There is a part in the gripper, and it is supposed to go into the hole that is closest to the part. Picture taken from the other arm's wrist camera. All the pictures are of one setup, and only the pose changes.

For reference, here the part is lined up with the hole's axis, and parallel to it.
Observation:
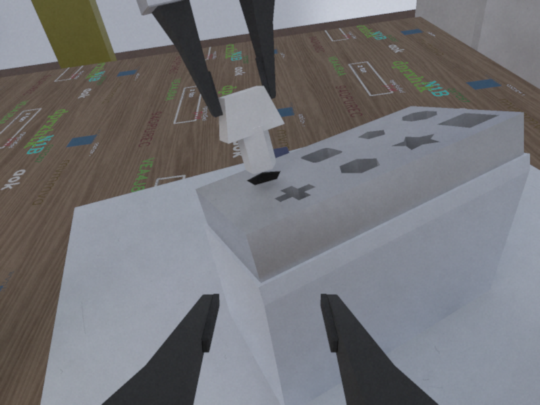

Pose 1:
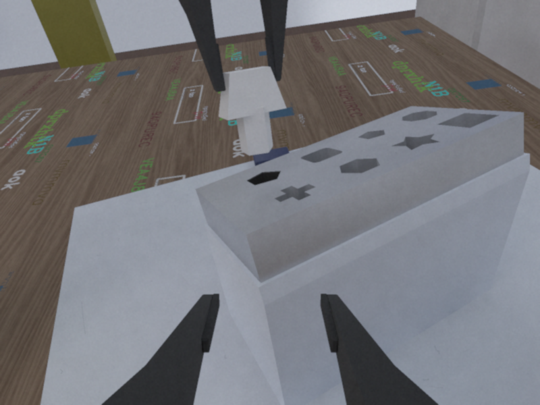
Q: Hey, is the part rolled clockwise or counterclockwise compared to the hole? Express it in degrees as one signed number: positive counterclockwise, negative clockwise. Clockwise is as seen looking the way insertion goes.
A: 0
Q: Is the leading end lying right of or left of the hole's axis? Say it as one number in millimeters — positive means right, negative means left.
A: +0.4
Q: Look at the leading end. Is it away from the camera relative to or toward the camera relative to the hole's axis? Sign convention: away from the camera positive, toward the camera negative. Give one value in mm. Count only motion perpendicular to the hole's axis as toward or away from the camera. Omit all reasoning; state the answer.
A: +0.1
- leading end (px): (257, 150)
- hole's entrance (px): (264, 177)

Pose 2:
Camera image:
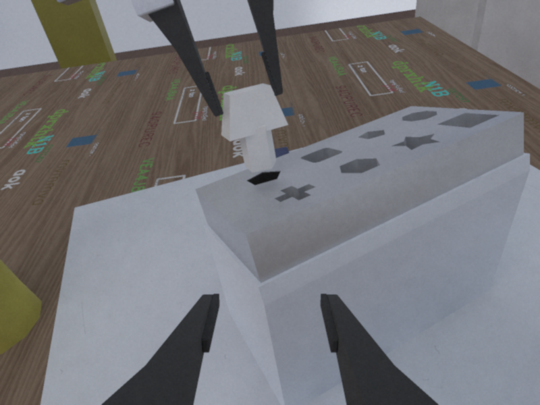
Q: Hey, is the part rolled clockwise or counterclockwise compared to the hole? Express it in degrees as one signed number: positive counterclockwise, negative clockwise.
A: -3
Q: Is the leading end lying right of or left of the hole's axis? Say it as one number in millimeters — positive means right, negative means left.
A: 0.0
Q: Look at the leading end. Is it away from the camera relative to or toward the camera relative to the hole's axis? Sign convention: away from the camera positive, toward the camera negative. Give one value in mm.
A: 0.0
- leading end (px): (261, 166)
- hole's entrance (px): (264, 177)

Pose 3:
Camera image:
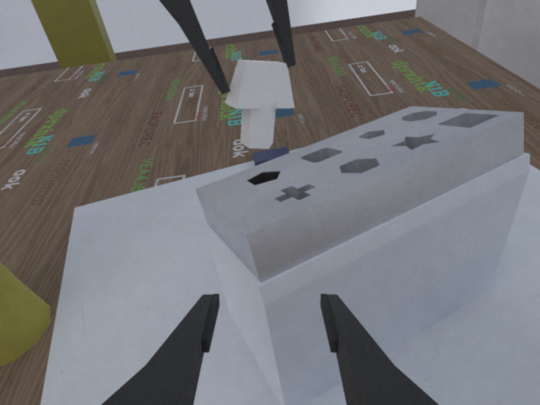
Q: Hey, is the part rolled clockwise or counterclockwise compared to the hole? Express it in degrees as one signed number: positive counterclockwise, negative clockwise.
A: +1
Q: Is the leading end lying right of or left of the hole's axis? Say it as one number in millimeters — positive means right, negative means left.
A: +0.9
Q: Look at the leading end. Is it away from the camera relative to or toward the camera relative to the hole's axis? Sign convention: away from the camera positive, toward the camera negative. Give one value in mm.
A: -2.3
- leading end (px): (257, 144)
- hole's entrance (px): (264, 177)
